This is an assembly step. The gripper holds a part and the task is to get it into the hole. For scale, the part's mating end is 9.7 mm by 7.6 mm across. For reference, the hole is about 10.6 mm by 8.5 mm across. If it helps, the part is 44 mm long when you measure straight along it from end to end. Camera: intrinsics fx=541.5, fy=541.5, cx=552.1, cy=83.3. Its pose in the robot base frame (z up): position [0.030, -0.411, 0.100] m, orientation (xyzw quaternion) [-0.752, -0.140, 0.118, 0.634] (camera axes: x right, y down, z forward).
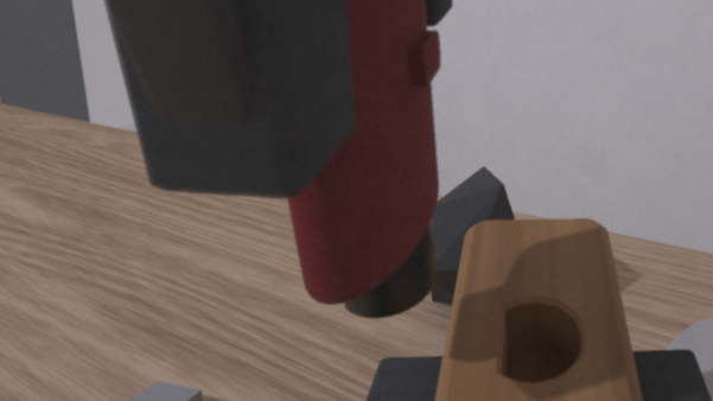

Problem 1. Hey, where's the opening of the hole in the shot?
[533, 335]
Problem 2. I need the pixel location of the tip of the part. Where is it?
[387, 283]
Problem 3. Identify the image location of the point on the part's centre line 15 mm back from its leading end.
[371, 150]
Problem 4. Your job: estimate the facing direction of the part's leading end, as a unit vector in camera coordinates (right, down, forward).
[-0.01, 0.93, 0.36]
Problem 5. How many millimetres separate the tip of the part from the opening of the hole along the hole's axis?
8.4 mm
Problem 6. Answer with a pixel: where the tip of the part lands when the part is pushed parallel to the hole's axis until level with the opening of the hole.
[396, 345]
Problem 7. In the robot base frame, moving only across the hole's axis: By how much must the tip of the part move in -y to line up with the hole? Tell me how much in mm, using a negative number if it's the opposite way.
-6.5
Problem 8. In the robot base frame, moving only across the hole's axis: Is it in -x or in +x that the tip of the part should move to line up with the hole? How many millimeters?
13.0 mm +x
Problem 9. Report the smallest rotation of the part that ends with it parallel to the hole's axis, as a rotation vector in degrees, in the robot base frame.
[1, 0, 0]
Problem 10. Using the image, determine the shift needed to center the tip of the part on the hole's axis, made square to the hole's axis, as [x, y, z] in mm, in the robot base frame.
[13.0, 6.5, 0.3]
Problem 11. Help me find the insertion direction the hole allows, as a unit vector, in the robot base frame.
[-0.08, 0.20, -0.98]
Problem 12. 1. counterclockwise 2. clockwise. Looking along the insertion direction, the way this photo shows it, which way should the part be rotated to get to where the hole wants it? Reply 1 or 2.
1
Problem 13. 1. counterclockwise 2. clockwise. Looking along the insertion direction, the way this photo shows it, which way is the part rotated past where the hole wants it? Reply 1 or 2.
2
